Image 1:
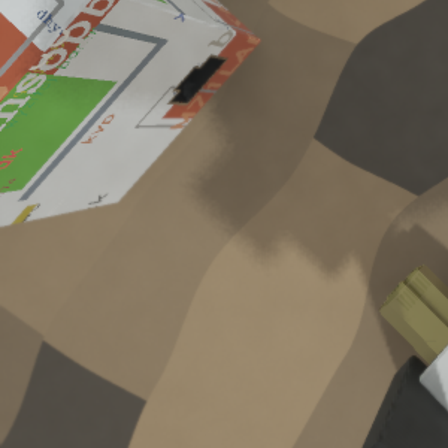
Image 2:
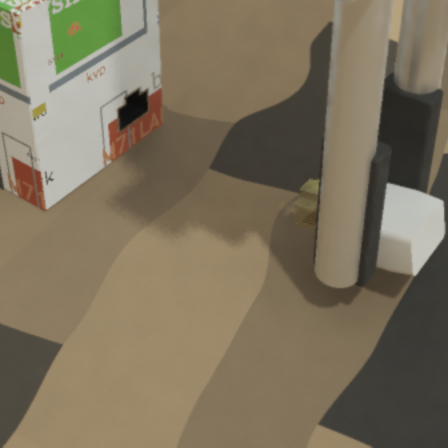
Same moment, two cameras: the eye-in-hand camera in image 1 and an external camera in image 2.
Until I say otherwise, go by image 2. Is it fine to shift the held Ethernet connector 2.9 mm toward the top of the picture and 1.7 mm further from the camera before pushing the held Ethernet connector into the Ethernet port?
No. Tilt the held Ethernet connector's tail end 7.7 degrees toward the bottom of the picture and 7.3 degrees further from the camera, pivoting on its leading end. Then make that move, and push it straight in.

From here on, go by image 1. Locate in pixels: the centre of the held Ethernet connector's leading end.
(401, 286)

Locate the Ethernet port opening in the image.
(198, 80)

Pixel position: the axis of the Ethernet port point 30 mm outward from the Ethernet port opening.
(303, 176)

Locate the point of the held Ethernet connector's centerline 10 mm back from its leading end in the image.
(435, 321)

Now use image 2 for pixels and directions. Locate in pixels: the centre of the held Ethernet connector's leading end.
(306, 202)

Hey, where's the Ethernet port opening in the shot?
(133, 110)

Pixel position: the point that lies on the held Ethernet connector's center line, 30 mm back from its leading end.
(418, 234)

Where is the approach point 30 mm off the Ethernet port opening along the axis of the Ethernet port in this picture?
(217, 148)

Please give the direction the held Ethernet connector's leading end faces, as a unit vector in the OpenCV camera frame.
[-0.78, -0.17, 0.60]

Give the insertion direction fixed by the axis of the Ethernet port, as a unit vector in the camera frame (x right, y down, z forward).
[-0.80, -0.33, 0.51]

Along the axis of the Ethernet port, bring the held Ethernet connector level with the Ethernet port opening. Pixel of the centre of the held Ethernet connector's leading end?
(126, 118)

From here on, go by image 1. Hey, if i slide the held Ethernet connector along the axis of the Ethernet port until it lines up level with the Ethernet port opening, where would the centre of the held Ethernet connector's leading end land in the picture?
(190, 92)
